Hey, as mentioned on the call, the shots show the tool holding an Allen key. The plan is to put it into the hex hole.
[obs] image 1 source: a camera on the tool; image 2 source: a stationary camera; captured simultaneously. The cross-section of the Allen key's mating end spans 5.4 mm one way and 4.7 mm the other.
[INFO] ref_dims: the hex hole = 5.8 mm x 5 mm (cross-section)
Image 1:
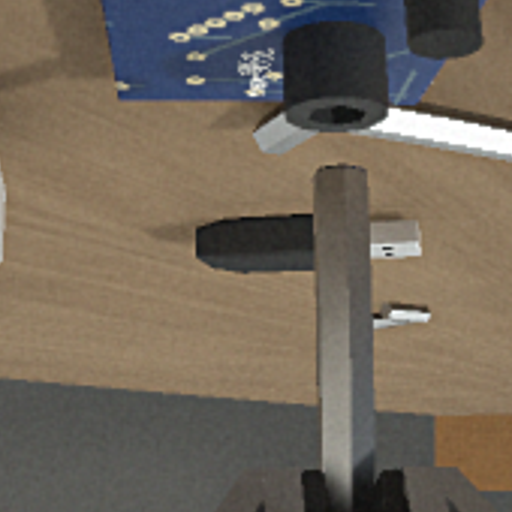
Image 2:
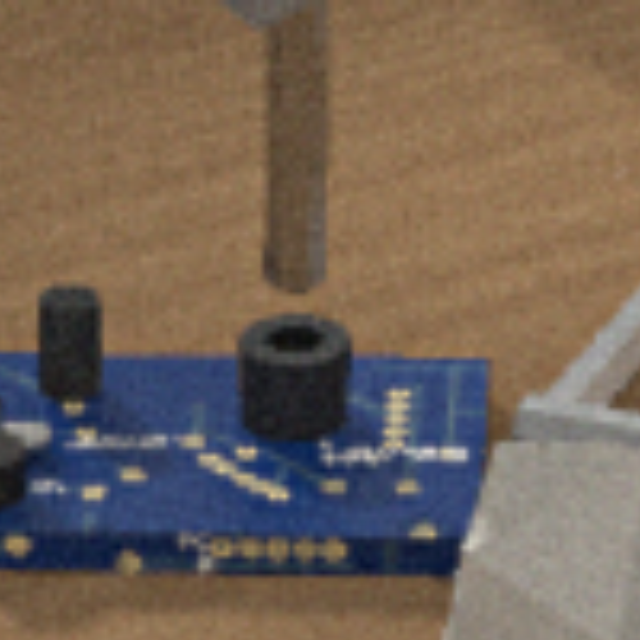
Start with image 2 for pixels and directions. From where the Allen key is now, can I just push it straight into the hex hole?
Yes. It's lined up and straight, so slide it straight in.
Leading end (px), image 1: (339,171)
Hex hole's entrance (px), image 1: (337,115)
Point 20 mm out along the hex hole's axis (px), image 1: (343,331)
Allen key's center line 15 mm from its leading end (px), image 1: (344,335)
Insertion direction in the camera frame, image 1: [0.00, -1.00, 0.09]
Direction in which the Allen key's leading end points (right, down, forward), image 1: [0.00, -1.00, 0.08]
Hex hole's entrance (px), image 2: (294,339)
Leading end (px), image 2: (294,282)
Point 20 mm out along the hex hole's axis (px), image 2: (295,122)
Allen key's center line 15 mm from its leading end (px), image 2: (297,118)
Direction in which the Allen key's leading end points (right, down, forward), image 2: [0.05, 0.78, 0.62]
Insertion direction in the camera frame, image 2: [0.06, 0.78, 0.62]
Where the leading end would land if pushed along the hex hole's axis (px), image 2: (294,339)
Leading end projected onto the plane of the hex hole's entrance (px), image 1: (337,115)
